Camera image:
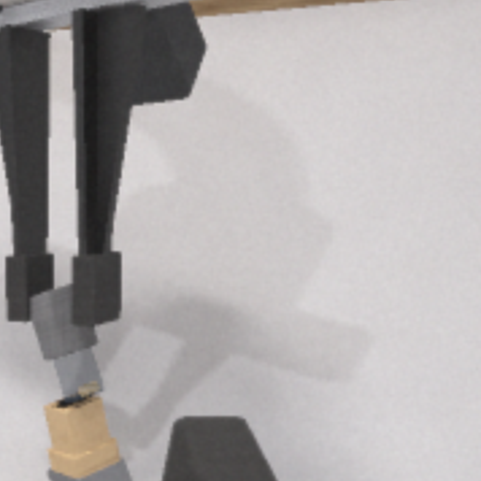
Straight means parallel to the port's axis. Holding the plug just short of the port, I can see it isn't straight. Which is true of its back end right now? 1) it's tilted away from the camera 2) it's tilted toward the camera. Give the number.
1
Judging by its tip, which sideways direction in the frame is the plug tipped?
Right
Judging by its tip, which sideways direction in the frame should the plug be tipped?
Left
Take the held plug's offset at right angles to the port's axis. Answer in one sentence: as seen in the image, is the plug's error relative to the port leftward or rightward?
Its error is rightward.
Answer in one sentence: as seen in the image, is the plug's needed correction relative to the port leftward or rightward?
Its needed correction is leftward.
